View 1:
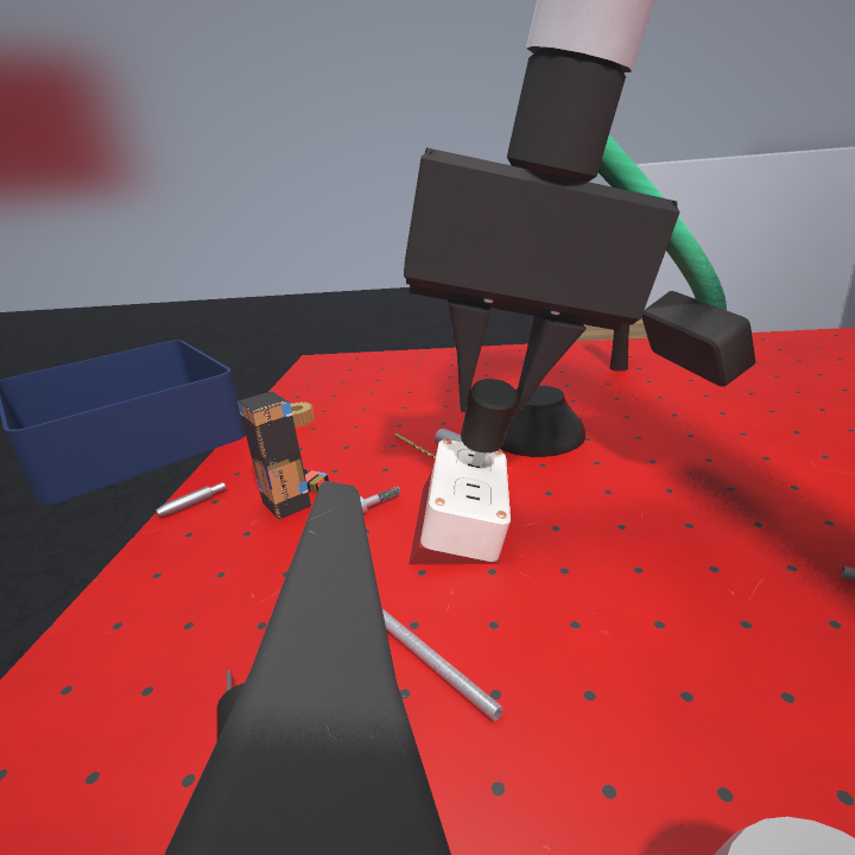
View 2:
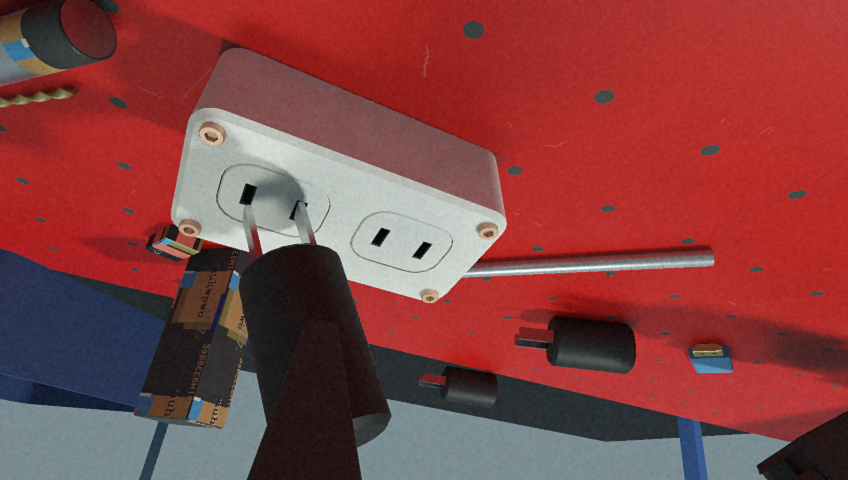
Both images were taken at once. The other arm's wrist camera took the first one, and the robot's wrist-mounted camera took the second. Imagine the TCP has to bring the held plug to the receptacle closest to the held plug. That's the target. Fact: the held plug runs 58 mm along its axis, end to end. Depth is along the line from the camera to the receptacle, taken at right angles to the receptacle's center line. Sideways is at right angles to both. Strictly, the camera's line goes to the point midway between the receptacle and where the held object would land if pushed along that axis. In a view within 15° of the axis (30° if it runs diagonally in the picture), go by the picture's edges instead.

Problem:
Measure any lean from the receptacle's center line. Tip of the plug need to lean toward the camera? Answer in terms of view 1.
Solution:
Yes
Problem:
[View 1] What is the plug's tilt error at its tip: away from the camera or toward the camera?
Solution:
The tip is off by 23.0° away from the camera.
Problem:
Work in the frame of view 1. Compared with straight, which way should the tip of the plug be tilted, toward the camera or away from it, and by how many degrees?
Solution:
Toward the camera, 23.0°
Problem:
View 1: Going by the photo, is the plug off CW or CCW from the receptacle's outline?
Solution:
It's off 6.9° CCW.
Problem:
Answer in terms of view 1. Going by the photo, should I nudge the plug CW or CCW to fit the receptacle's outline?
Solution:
Nudge it 6.9° CW.
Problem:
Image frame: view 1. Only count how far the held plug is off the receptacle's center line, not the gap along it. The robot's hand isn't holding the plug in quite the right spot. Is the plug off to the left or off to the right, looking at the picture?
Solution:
It's off to the right.
